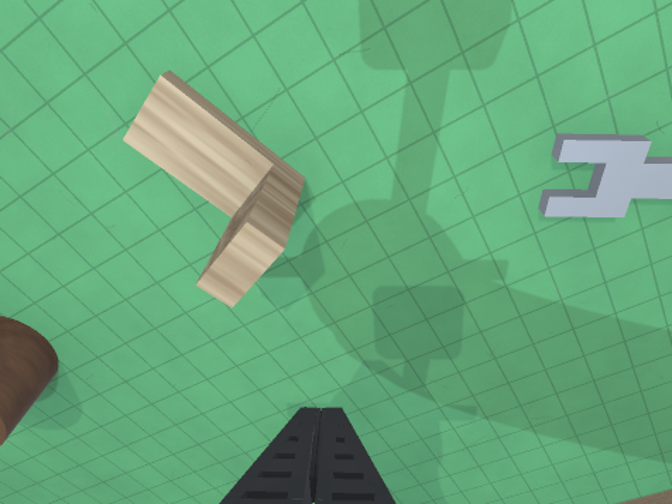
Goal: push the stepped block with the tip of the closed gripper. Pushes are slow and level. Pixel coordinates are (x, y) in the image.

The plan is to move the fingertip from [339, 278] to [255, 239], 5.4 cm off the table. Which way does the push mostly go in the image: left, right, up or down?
left

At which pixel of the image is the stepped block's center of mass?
[236, 196]

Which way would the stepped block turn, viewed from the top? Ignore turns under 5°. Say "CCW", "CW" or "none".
none
